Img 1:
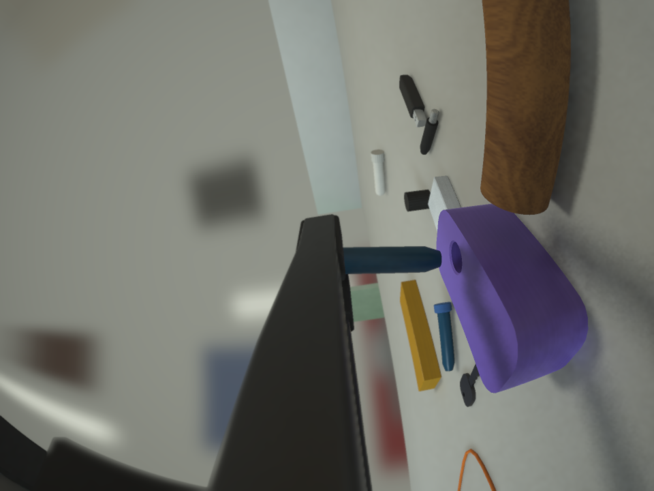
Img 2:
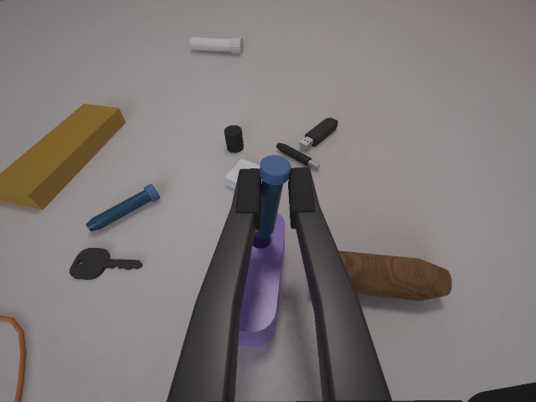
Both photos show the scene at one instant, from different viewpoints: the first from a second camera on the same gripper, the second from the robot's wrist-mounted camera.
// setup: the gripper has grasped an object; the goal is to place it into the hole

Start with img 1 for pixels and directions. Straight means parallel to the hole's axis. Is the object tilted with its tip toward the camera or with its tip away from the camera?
It's tilted 3° with its tip away from the camera.
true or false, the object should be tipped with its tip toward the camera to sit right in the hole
true
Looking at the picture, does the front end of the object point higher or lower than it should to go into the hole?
lower
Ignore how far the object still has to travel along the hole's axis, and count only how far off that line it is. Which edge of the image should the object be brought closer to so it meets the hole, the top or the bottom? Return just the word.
bottom
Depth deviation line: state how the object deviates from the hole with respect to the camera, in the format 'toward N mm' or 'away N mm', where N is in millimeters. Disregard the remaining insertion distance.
toward 3 mm
